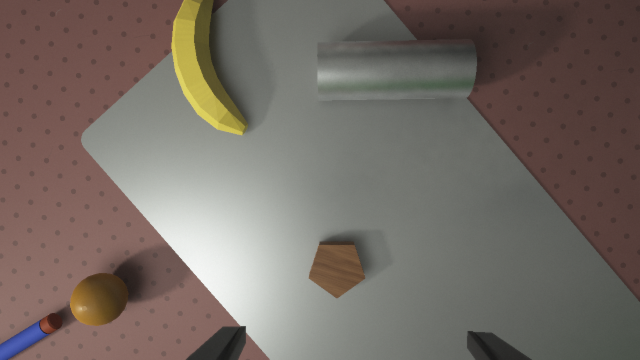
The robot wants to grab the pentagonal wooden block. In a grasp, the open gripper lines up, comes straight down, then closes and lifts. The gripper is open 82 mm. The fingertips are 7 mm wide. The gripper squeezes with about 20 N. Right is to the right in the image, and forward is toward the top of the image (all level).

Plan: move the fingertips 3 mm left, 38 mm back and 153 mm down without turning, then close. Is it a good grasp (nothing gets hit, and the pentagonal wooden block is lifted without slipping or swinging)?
No

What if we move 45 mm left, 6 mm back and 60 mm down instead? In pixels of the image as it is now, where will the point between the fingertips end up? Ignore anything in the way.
(263, 296)

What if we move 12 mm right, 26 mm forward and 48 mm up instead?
(415, 321)

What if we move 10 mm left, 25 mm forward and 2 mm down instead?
(328, 267)

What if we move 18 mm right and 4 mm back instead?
(405, 348)

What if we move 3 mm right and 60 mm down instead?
(354, 285)

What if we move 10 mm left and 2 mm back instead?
(330, 340)
